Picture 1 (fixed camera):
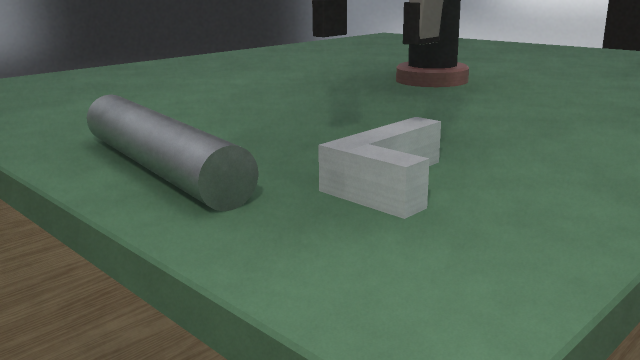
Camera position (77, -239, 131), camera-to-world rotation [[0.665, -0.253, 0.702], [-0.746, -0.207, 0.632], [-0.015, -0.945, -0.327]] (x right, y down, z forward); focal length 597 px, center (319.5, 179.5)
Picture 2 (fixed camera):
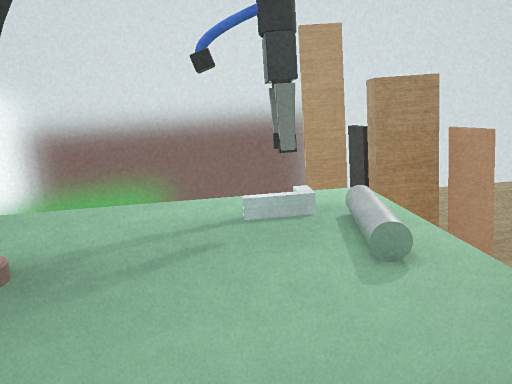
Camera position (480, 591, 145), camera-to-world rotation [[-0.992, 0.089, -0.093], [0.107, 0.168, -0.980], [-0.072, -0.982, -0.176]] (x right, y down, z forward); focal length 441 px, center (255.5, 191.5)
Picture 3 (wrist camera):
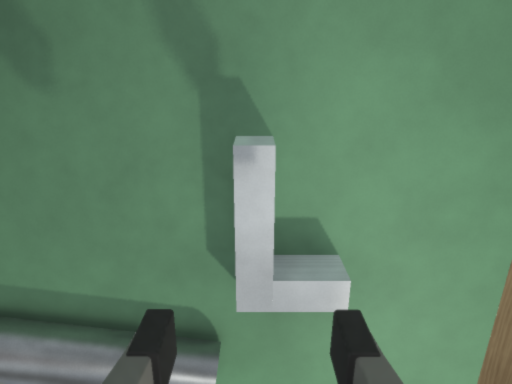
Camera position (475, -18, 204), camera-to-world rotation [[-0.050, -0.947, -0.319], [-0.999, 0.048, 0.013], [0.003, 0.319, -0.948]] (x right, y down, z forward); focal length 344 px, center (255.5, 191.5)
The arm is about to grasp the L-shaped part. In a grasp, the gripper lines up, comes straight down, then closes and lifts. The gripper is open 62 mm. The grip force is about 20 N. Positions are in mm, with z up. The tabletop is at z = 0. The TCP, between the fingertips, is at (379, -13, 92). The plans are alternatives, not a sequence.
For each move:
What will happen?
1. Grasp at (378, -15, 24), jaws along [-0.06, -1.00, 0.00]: It's held firmly, and lifts cleanly.
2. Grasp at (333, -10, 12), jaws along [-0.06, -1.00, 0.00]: A finger hits the L-shaped part on the way in.
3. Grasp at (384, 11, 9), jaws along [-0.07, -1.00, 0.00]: A finger hits the L-shaped part on the way in.
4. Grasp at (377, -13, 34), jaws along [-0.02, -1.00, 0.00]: The fingers miss it, and close on air.
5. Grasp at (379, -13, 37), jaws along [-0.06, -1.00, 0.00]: The fingers miss it, and close on air.
